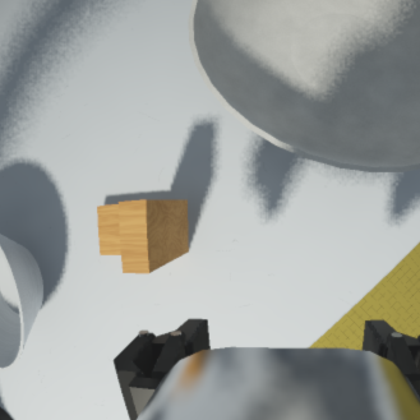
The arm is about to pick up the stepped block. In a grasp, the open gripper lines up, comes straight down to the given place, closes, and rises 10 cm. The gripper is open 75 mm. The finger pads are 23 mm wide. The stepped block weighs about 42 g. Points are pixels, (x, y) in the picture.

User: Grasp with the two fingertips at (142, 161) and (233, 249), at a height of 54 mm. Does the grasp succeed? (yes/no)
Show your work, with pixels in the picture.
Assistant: Way in: clear.
The fingers overlap it by 17 mm from their tips.
They only catch its edge, so the first finger pushes it aside.
Answer: no
